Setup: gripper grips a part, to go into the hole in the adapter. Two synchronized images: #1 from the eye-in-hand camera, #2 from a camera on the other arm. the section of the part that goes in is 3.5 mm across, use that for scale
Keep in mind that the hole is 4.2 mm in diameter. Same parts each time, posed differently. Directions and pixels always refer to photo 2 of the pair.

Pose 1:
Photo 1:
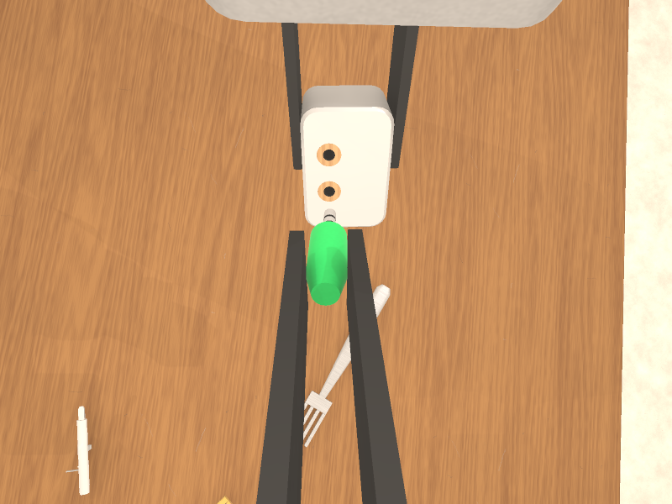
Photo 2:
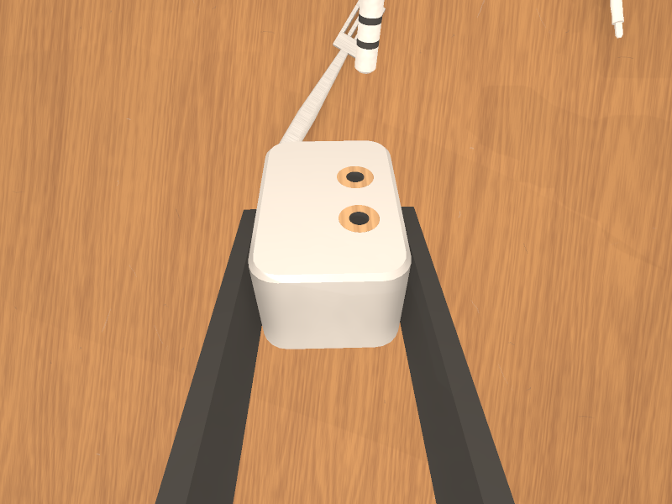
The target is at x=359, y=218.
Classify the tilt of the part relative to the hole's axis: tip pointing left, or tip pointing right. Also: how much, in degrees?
left, 3°

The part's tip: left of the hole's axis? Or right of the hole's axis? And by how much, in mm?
0 mm
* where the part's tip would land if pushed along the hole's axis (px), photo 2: x=358, y=201

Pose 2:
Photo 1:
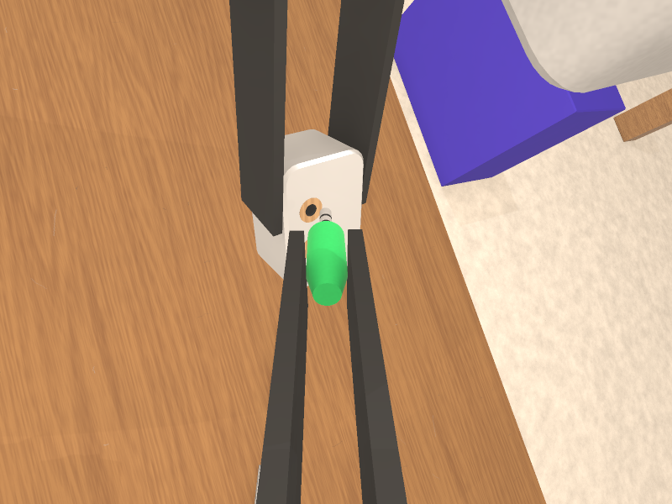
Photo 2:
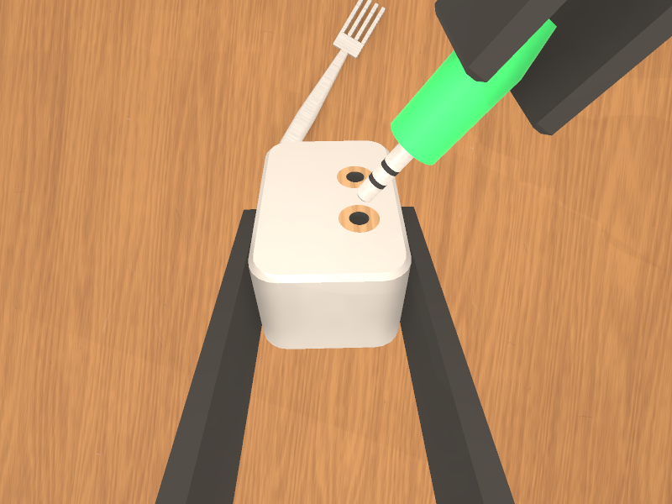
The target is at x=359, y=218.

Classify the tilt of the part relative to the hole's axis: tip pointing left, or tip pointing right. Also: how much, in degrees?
left, 35°

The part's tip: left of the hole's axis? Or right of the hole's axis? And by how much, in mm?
0 mm
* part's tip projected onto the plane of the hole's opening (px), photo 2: x=360, y=228

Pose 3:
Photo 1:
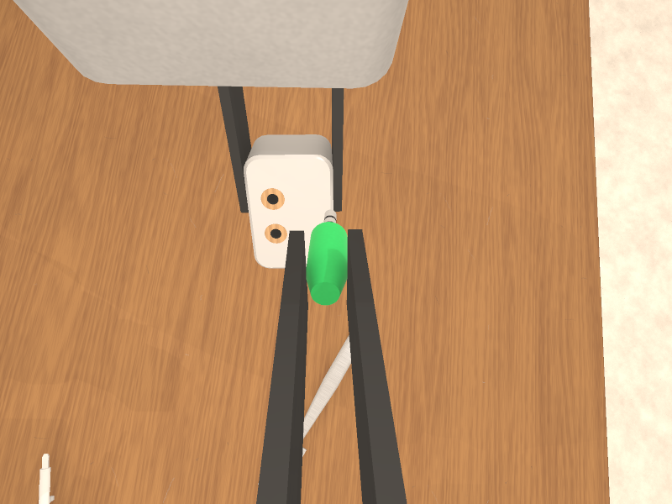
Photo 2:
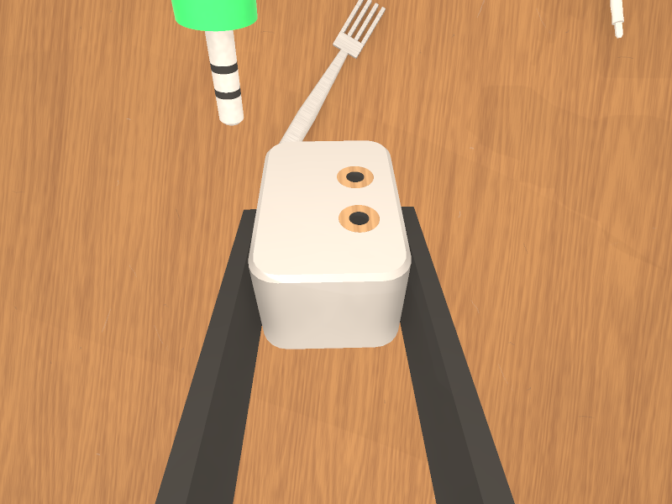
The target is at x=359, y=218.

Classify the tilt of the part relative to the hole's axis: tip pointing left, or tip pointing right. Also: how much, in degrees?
left, 3°

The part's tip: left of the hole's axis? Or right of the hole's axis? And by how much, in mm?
left, 21 mm
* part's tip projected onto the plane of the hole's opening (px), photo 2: x=256, y=244

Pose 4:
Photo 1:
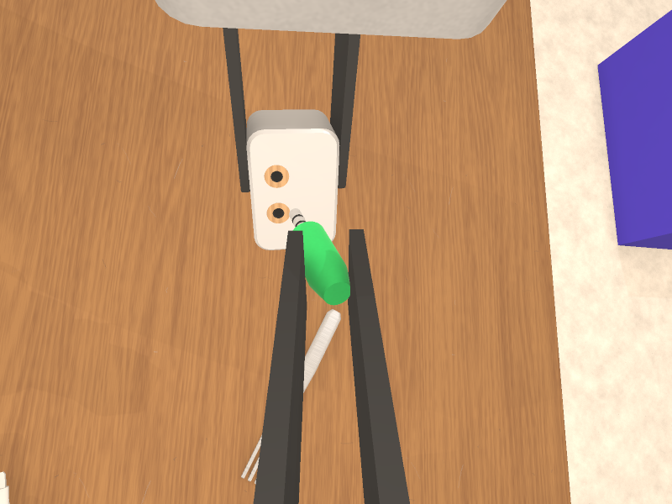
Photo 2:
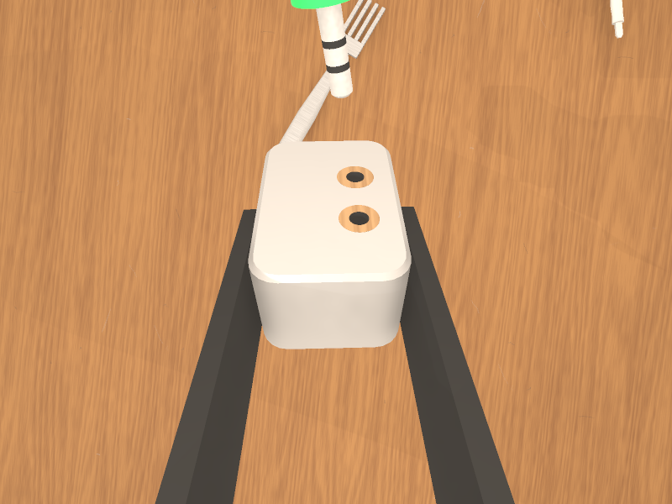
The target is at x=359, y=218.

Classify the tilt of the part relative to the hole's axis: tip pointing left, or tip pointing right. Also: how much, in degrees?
right, 9°

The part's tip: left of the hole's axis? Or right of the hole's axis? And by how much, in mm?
left, 4 mm
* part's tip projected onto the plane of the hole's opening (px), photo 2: x=341, y=218
